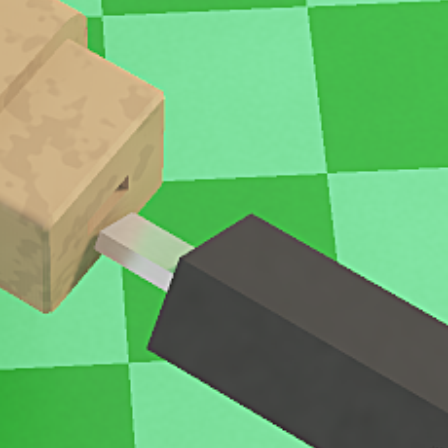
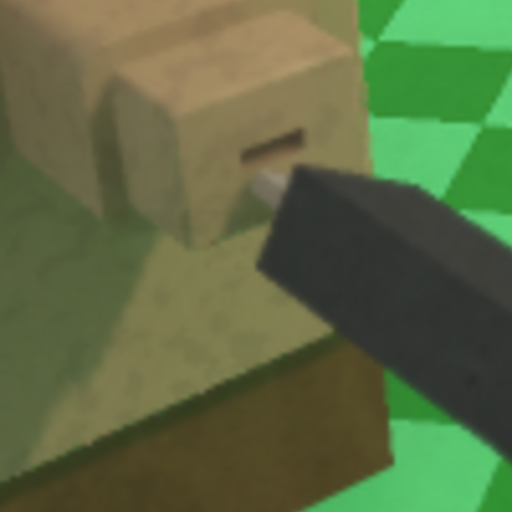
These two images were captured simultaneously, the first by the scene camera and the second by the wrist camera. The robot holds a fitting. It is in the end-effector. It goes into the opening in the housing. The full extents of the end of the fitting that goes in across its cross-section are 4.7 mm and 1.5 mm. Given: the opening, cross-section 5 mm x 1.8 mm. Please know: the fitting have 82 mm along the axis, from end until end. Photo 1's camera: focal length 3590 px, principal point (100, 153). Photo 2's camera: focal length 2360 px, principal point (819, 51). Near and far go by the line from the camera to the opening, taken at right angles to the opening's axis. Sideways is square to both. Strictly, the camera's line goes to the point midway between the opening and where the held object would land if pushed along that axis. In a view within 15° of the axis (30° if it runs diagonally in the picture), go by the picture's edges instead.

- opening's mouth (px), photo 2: (273, 150)
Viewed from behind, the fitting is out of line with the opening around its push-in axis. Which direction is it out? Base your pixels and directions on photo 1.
Clockwise
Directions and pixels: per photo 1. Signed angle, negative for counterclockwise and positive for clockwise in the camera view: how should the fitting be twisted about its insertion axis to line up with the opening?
-30.5°
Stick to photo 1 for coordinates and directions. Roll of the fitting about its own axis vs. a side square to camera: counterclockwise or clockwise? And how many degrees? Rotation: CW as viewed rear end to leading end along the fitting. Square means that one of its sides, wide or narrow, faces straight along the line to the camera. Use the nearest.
29.9 degrees counterclockwise
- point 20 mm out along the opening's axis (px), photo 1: (347, 344)
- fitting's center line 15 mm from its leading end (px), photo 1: (290, 333)
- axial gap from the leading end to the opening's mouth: 0 mm
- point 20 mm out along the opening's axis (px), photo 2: (438, 265)
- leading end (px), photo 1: (112, 230)
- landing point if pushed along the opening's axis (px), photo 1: (107, 226)
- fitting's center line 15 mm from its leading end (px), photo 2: (401, 270)
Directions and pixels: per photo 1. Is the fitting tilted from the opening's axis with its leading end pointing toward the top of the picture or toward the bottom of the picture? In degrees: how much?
0.0 degrees
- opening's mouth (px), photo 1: (107, 205)
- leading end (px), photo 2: (280, 184)
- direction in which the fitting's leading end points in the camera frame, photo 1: [-0.82, -0.47, 0.34]
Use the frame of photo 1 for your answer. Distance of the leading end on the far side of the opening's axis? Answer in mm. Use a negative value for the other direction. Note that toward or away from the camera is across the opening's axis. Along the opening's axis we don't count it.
2
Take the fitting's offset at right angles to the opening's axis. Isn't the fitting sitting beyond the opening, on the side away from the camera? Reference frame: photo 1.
Yes
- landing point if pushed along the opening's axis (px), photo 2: (276, 181)
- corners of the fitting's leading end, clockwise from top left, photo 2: (256, 169), (310, 179), (303, 198), (248, 189)
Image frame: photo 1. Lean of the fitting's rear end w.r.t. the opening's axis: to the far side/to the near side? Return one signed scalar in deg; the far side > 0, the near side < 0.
0.0
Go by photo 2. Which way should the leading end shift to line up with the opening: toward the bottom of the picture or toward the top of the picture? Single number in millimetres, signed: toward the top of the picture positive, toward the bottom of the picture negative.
2
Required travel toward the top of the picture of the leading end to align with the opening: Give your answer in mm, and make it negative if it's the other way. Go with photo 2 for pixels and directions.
2
